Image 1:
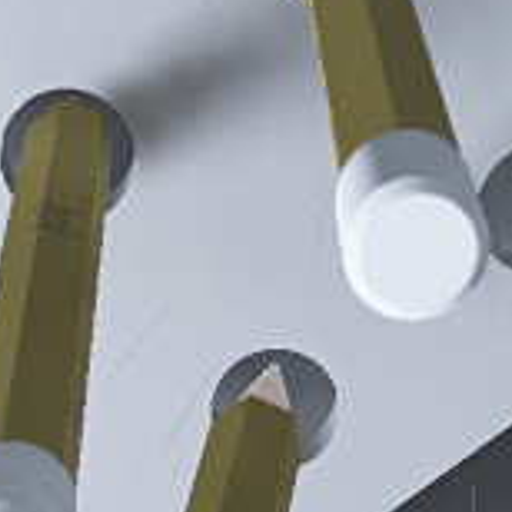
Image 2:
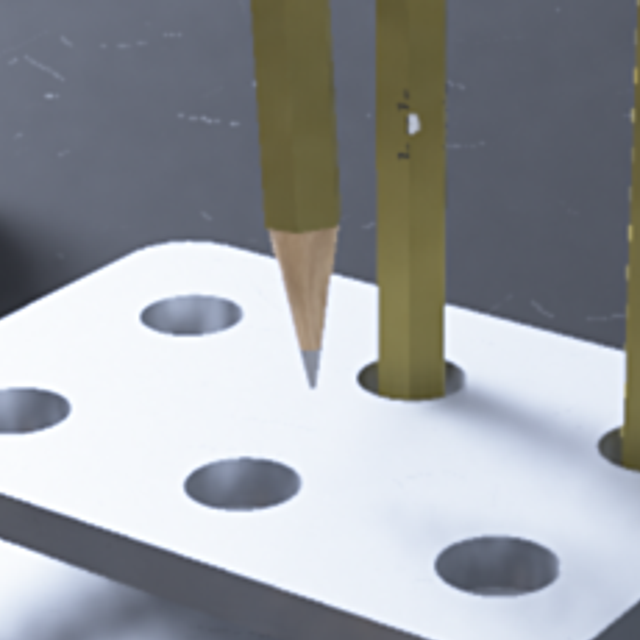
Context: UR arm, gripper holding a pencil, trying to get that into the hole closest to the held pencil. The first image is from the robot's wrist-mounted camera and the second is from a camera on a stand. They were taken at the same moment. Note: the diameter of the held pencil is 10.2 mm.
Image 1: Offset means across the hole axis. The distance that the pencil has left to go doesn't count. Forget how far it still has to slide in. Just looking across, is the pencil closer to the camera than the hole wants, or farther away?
closer
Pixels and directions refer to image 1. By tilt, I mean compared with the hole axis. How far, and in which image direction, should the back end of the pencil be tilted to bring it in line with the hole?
7° to the right
